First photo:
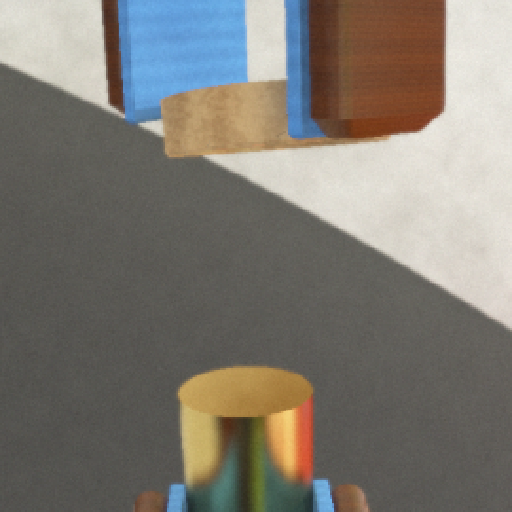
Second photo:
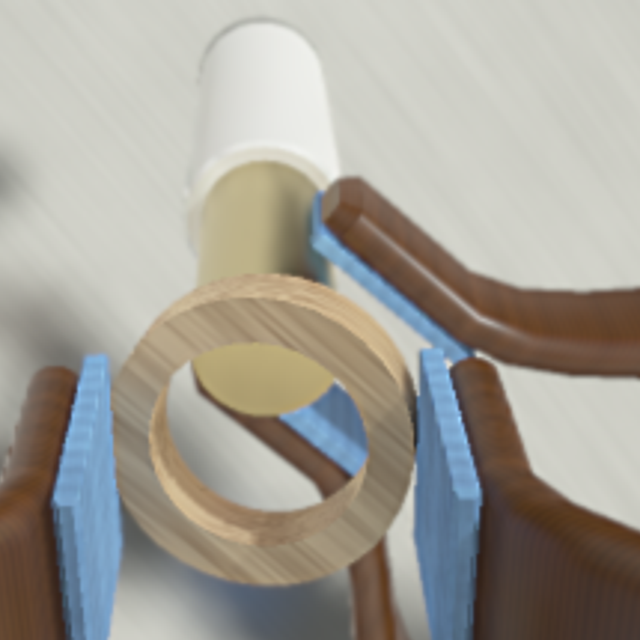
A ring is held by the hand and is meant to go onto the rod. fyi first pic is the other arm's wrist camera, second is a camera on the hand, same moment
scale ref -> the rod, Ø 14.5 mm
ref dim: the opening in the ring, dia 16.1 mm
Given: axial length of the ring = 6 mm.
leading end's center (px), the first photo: (278,146)
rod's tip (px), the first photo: (245,390)
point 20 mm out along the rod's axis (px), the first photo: (238,208)
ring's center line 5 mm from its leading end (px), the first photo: (274,99)
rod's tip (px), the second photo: (267,346)
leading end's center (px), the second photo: (269,415)
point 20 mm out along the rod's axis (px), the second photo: (270,447)
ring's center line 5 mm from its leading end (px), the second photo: (259,441)
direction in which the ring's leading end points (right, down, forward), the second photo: [0.14, -0.45, 0.88]
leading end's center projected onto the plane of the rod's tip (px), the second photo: (266,289)
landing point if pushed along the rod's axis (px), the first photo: (283,376)
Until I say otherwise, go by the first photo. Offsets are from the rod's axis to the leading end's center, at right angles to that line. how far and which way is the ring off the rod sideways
4.2 mm right
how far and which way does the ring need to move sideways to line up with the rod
4.2 mm left
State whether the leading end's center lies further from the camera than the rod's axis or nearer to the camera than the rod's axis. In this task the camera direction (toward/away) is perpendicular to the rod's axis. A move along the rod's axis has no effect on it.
further
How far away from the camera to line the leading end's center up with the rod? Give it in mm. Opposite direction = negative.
-3.9
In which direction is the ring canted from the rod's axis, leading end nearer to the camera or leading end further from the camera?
nearer
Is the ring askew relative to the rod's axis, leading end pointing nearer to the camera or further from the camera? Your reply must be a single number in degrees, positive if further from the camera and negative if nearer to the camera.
-9.8
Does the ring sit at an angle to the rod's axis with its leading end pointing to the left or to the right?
right
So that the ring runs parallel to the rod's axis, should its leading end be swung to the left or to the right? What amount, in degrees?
left, 3.2°
